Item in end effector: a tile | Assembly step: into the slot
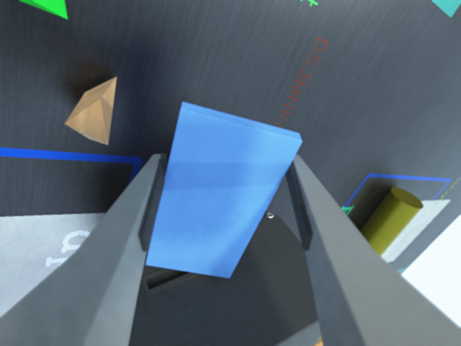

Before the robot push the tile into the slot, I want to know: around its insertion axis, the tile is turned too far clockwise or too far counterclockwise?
Too far clockwise
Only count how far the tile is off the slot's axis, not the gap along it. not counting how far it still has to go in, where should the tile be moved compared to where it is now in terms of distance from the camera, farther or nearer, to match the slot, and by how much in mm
farther, 4.3 mm
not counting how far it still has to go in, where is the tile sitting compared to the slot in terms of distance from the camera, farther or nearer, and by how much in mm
nearer, 4.3 mm
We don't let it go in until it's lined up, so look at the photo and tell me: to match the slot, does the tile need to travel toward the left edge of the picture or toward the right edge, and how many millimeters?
Toward the left edge, 0.9 mm
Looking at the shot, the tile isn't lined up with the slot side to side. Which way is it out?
Right
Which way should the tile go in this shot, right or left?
It should go left.
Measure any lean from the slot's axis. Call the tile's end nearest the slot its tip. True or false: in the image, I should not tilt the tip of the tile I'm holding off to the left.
True
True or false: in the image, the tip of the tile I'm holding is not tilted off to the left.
False
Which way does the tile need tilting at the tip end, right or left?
Right
